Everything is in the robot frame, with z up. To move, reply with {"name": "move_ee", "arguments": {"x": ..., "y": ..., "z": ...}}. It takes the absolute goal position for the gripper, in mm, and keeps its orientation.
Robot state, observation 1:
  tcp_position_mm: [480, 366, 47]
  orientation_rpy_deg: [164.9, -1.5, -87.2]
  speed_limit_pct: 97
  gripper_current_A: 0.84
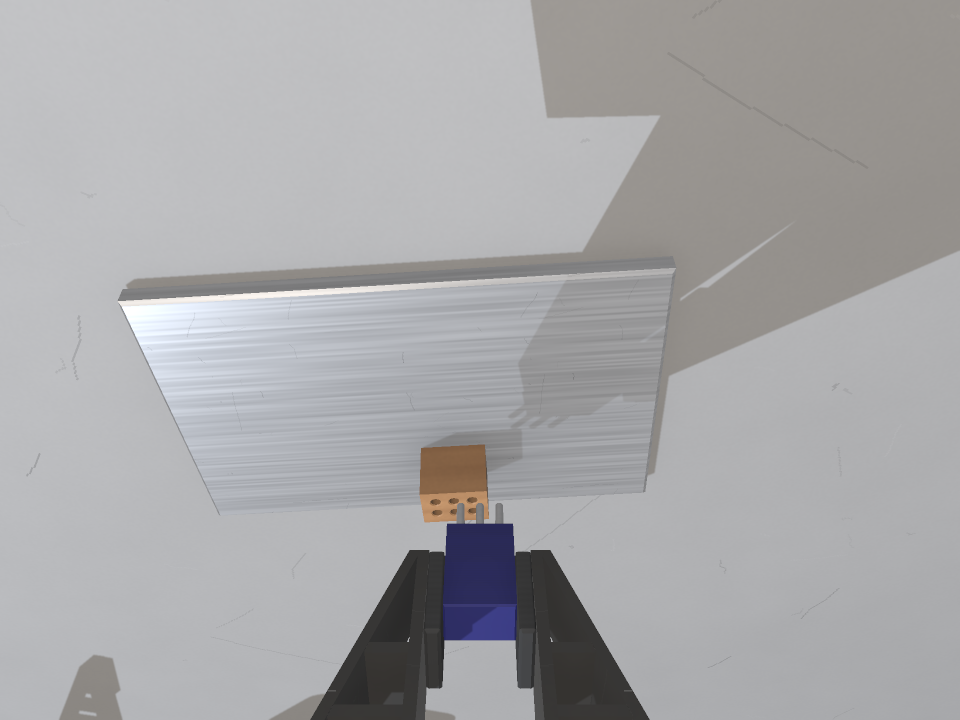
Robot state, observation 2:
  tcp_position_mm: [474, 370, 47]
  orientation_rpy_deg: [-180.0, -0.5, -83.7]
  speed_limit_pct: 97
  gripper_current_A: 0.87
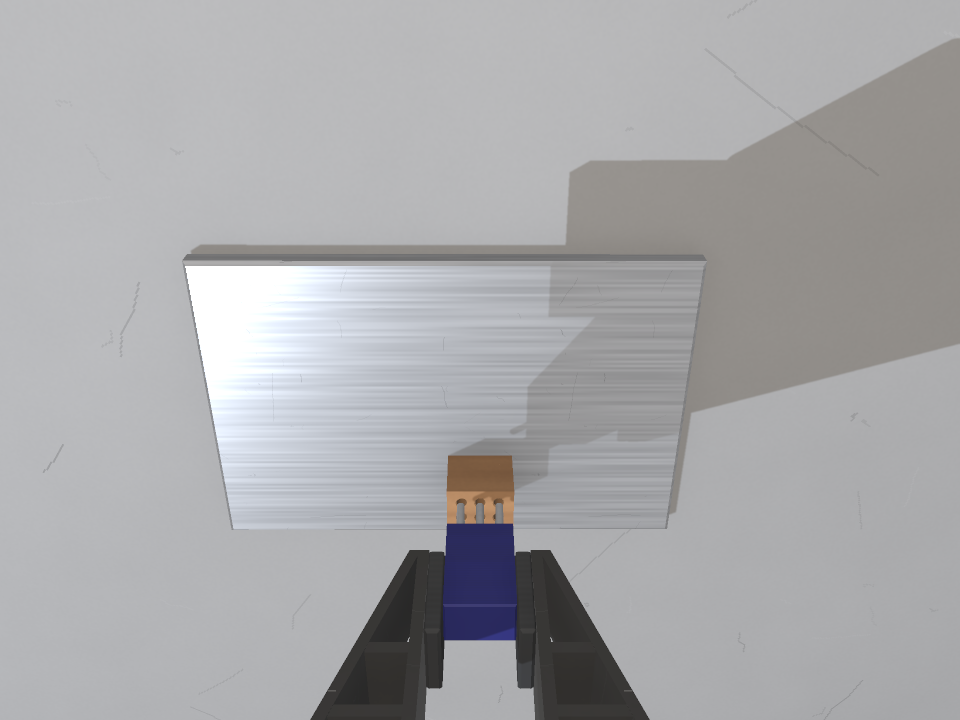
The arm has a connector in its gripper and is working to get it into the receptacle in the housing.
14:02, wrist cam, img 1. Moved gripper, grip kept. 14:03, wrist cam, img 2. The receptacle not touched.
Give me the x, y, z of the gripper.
[474, 370, 47]

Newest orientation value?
[-180.0, -0.5, -83.7]

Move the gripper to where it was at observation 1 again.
{"name": "move_ee", "arguments": {"x": 480, "y": 366, "z": 47}}

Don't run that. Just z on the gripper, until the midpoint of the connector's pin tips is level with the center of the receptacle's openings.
{"name": "move_ee", "arguments": {"x": 474, "y": 370, "z": 43}}
